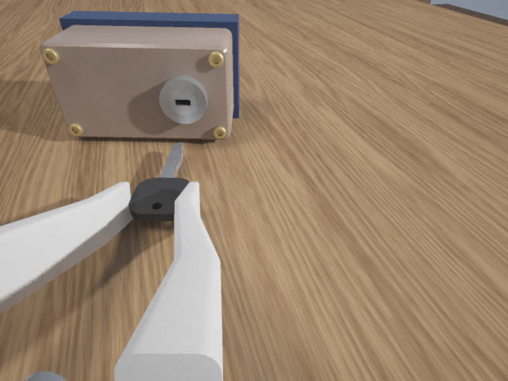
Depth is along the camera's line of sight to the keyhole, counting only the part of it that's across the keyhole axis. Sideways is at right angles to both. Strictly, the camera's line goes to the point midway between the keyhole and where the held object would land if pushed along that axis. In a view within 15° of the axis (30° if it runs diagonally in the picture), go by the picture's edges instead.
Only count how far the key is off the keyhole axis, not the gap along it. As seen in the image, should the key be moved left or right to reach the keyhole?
Left
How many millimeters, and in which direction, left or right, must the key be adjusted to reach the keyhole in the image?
6 mm, left
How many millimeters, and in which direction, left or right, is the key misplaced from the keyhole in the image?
6 mm, right
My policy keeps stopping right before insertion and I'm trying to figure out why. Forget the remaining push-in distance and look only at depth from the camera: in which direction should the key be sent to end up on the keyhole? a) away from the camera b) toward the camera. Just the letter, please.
b
